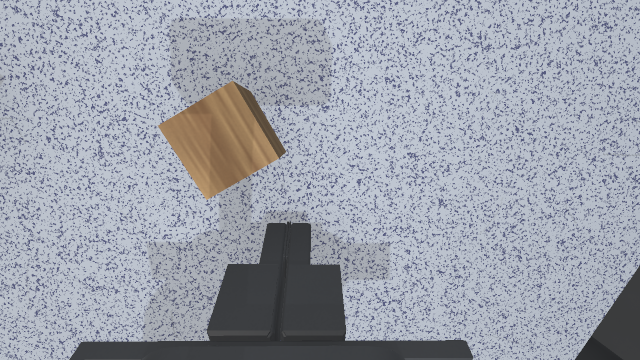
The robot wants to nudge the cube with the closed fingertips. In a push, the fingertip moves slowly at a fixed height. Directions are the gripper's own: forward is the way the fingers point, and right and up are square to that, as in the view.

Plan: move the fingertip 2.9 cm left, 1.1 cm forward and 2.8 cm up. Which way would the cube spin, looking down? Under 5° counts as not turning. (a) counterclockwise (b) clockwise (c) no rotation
b
